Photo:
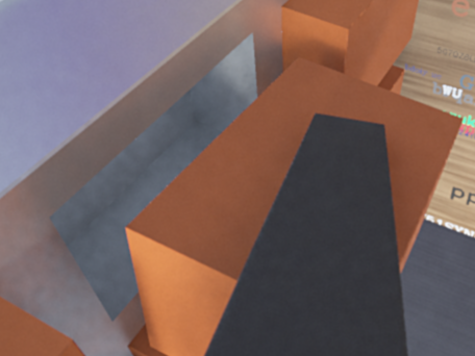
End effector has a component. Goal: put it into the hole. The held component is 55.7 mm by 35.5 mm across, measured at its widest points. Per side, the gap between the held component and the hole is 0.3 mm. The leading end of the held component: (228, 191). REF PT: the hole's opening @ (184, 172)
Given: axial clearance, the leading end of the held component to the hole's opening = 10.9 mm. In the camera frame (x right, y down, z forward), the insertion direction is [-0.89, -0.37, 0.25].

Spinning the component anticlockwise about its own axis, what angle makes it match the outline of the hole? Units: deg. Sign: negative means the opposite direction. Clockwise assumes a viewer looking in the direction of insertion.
7
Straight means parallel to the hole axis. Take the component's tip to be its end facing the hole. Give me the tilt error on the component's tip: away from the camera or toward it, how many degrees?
Toward the camera, 3°
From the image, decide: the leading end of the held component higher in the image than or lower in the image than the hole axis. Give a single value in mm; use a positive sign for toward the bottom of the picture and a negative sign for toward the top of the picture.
-0.2
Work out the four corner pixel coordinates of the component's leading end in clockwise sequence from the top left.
(124, 226), (298, 56), (285, 172), (149, 345)
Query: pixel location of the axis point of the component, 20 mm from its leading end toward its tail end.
(316, 230)
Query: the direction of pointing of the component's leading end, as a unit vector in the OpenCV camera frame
[-0.91, -0.38, 0.19]
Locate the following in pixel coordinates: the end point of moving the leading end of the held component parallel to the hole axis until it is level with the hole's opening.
(185, 171)
